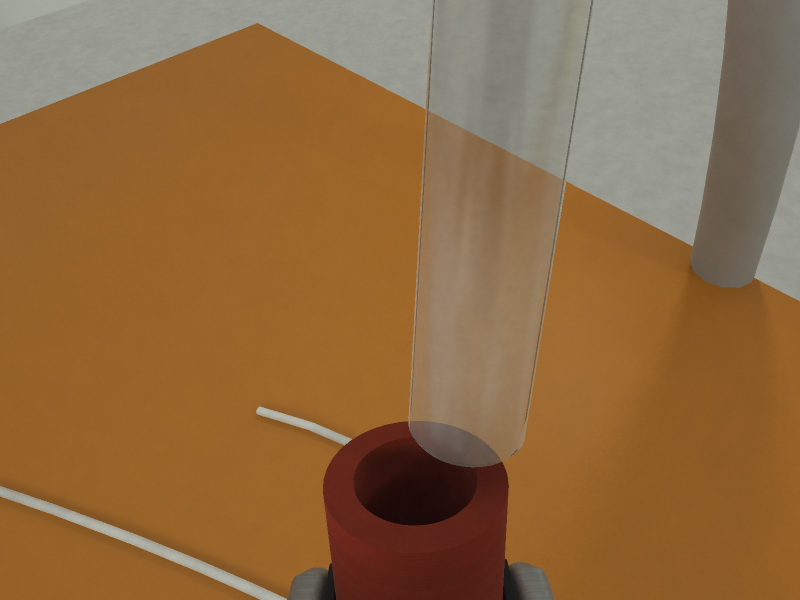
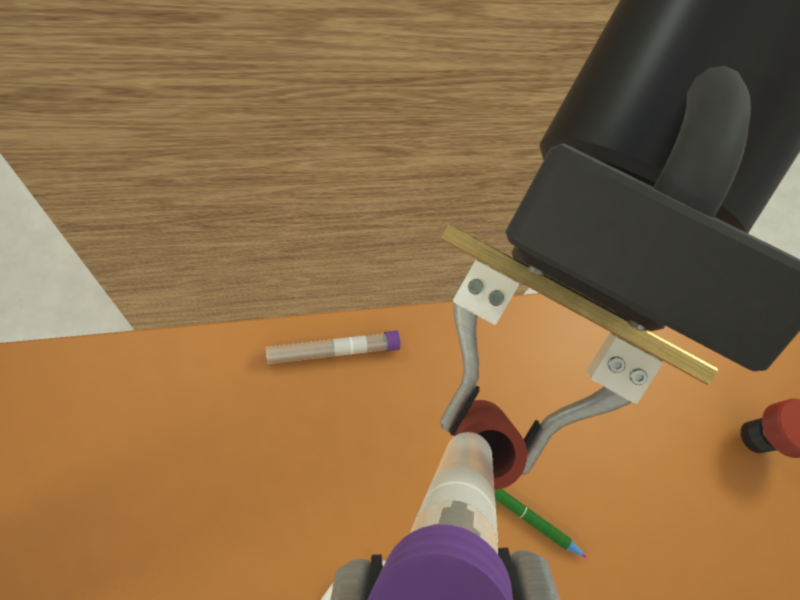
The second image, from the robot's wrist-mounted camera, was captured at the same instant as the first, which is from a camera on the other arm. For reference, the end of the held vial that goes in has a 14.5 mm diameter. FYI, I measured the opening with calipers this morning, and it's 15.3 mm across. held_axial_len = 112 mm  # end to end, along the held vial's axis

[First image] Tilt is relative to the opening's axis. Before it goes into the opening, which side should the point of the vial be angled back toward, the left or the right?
It should be angled back toward the right.

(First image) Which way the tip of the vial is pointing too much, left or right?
It points too much to the left.

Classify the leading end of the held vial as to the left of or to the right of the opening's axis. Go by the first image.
Right

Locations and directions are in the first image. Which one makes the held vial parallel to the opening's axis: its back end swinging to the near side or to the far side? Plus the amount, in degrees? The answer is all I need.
Near side, 1 degree

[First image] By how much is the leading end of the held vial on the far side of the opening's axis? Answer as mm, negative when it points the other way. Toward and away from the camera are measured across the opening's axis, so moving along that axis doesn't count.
+3.8

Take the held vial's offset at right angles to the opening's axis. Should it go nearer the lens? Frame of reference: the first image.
Yes
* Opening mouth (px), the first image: [415, 476]
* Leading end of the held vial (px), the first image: [465, 431]
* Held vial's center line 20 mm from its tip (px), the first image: [481, 284]
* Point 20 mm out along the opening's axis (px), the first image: [410, 332]
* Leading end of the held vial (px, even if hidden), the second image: [468, 455]
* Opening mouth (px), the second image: [491, 454]
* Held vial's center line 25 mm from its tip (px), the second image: [465, 471]
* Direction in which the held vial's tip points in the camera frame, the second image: [0.15, 0.10, 0.98]
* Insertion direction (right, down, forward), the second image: [0.08, 0.07, 0.99]
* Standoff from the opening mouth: 4.0 mm
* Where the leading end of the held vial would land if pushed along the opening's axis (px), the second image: [468, 452]
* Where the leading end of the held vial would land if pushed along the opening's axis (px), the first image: [465, 457]
